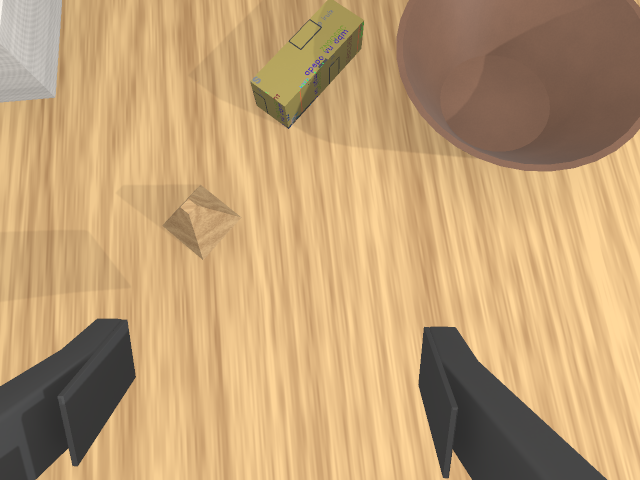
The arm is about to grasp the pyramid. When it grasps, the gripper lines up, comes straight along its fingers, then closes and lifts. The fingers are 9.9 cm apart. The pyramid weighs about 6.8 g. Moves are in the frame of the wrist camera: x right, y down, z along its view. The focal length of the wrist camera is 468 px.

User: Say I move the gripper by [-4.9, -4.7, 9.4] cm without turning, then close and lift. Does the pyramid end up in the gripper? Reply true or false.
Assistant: false
